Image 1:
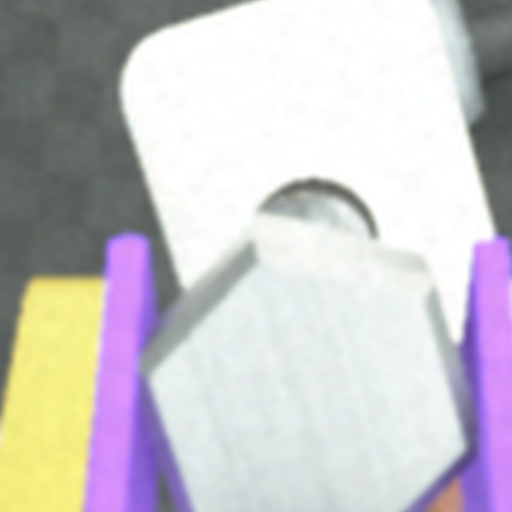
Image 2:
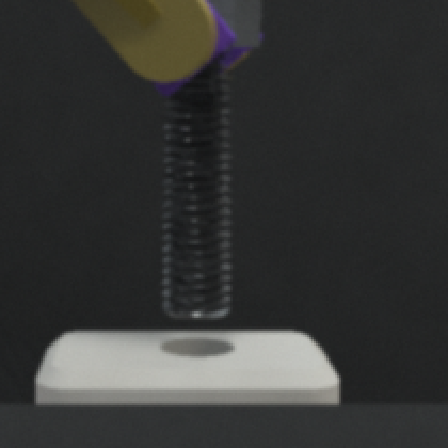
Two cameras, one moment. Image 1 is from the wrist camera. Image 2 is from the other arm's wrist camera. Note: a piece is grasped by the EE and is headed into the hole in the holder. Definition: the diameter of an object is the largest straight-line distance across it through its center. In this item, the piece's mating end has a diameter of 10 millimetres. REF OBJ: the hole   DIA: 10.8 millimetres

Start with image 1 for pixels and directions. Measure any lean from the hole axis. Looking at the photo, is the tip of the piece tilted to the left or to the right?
To the left.
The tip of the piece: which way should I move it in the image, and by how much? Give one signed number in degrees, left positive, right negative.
-3°
